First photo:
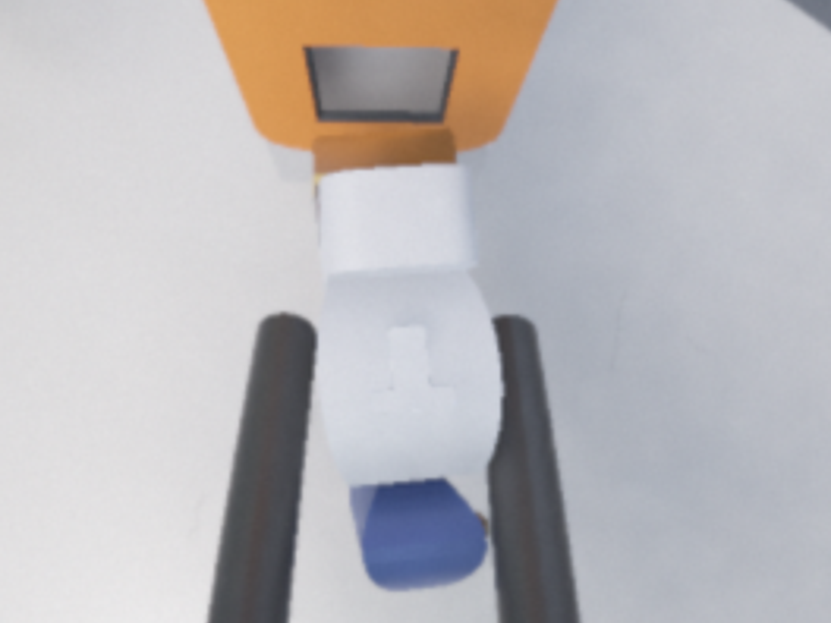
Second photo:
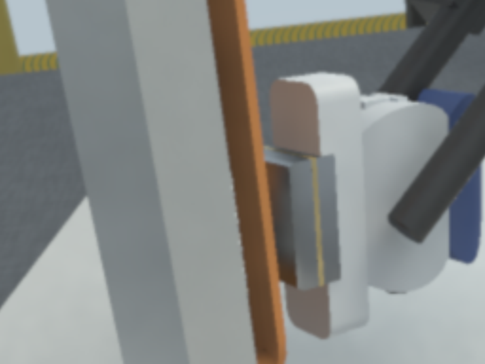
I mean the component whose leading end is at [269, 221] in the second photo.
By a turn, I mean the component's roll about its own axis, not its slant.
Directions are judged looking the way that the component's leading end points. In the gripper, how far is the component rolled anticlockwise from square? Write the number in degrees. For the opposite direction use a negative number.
-5.3
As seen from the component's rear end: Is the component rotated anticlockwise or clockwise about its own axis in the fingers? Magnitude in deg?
5.3° clockwise
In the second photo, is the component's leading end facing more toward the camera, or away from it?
toward
